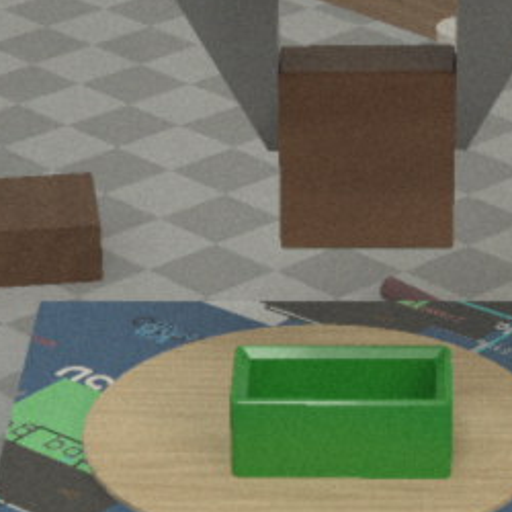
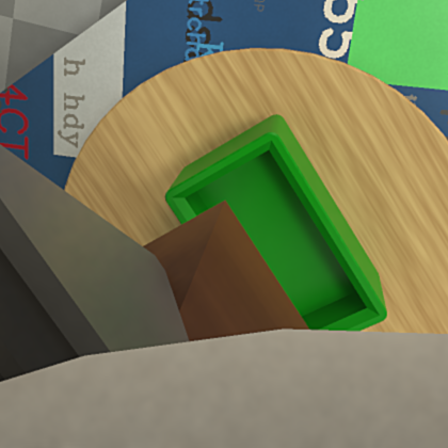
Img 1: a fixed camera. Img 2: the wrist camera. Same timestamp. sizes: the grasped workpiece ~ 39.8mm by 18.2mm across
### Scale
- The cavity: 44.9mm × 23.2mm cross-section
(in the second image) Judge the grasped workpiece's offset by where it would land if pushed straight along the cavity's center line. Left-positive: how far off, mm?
4 mm
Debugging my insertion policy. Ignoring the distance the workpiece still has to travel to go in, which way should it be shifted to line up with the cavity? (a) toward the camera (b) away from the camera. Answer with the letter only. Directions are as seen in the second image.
b
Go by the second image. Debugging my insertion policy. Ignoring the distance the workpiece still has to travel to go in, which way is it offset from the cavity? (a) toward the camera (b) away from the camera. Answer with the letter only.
a
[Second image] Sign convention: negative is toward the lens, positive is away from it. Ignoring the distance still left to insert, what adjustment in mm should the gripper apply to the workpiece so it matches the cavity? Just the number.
4
